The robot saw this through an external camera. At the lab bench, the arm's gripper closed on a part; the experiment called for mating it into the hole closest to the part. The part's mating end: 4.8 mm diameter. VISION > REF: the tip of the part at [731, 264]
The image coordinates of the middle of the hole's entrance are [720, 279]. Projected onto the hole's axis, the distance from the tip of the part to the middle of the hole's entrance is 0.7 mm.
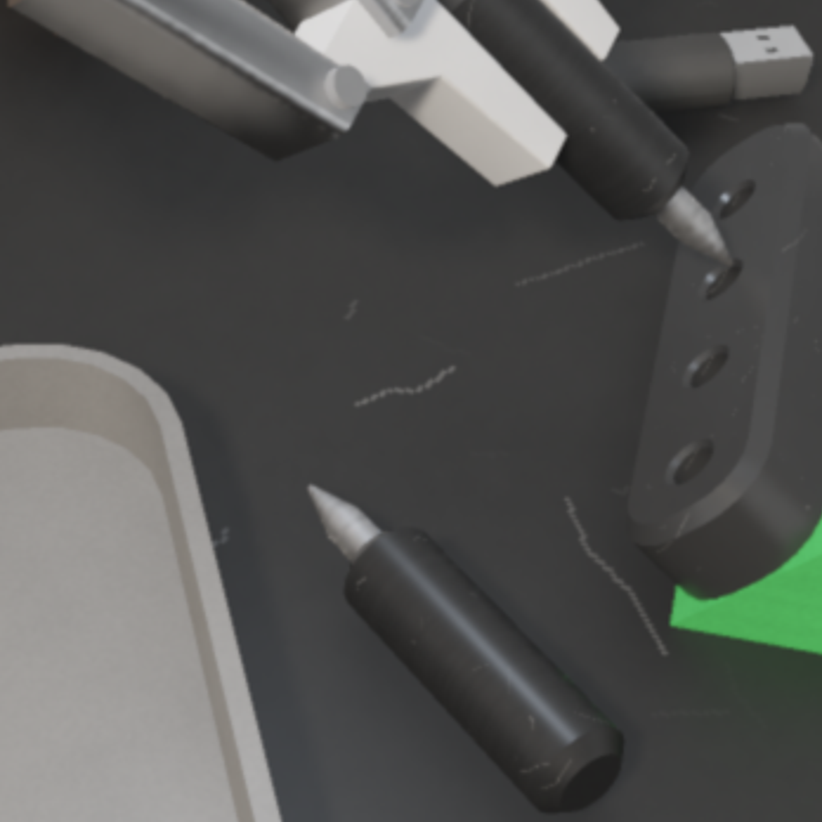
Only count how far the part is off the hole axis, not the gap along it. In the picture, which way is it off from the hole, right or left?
right
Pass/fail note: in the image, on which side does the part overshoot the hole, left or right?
Right
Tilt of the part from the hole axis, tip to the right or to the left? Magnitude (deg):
right, 1.5°
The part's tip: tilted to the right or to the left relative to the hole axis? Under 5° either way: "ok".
ok
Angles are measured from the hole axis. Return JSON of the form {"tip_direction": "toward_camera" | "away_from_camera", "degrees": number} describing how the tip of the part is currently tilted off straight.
{"tip_direction": "away_from_camera", "degrees": 3.4}
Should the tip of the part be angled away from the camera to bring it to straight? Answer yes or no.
no
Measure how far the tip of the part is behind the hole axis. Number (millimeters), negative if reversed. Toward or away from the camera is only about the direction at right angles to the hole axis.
0
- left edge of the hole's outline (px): [703, 295]
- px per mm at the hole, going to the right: 8.3
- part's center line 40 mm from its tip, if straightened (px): [519, 39]
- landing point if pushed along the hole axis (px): [734, 267]
